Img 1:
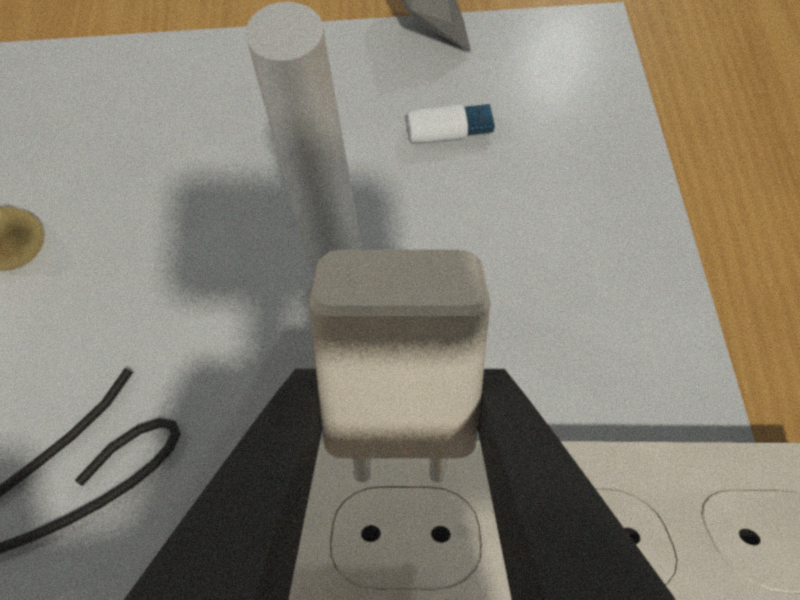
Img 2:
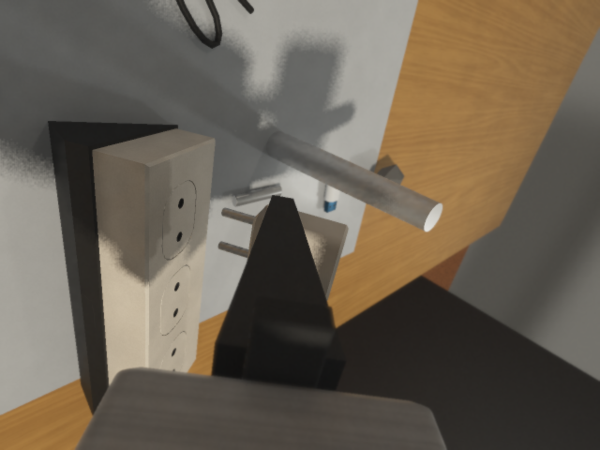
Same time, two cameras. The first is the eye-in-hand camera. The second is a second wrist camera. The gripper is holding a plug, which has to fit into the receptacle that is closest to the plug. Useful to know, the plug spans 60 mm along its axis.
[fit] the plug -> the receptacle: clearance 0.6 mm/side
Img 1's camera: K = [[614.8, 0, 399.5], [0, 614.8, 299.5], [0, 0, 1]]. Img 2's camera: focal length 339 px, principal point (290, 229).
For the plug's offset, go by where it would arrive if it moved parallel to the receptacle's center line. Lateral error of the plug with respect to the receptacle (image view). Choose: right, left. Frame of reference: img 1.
Left
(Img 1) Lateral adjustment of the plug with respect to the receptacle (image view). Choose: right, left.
Right
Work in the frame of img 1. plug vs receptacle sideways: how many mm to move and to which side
1.6 mm, right
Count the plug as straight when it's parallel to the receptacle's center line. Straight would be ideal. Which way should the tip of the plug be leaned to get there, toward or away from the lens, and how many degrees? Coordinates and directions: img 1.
Toward the lens, 2.1°
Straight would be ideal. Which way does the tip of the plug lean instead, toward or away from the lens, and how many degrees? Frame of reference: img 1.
Away from the lens, 2.1°
